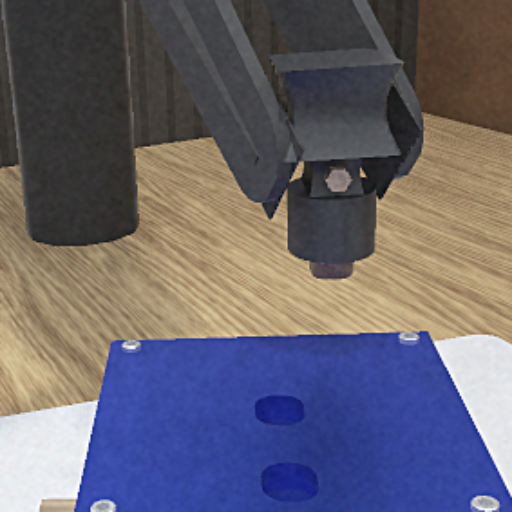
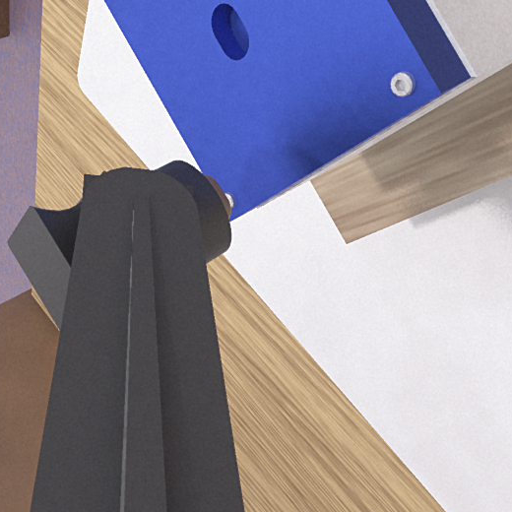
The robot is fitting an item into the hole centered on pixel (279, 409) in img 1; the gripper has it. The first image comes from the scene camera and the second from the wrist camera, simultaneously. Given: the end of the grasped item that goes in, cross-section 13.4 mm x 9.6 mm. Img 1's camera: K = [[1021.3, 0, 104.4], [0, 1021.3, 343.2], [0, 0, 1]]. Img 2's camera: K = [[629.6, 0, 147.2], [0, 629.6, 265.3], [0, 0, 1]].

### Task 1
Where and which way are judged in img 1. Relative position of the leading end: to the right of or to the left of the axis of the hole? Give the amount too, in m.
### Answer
Right, 0.011 m
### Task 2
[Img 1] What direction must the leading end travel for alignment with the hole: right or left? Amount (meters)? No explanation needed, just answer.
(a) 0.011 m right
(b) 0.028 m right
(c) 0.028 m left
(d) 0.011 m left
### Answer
d
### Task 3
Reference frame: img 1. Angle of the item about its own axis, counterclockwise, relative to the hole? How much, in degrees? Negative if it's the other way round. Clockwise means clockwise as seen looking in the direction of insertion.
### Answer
2
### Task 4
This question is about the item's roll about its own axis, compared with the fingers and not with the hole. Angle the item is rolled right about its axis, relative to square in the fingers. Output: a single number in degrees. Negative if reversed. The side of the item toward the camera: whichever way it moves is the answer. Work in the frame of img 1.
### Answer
-23
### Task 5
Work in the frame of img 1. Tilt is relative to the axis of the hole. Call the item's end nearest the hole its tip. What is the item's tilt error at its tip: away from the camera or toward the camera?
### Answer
The tip is off by 2° toward the camera.
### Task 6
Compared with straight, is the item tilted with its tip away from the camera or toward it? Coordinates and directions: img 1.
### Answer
It's tilted with its tip toward the camera.
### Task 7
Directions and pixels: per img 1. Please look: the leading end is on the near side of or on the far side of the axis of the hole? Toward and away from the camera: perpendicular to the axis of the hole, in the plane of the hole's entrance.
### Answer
Far side
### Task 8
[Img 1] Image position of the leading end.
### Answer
(330, 271)
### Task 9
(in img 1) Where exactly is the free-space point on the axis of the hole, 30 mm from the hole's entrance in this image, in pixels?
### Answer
(278, 276)
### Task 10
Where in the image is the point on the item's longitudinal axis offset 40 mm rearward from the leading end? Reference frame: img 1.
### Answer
(331, 96)
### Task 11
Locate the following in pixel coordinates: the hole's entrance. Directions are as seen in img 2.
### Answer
(229, 32)
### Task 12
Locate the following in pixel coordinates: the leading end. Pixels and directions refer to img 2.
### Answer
(214, 198)
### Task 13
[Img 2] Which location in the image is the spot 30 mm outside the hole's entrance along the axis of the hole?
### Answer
(134, 65)
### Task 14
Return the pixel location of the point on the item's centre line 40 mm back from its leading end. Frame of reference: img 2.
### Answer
(85, 269)
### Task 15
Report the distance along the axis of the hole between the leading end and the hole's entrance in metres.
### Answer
0.019 m
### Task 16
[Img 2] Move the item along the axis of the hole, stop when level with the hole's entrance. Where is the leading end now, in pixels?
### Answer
(265, 171)
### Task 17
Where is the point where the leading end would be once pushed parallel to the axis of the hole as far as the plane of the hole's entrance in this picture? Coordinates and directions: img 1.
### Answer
(329, 344)
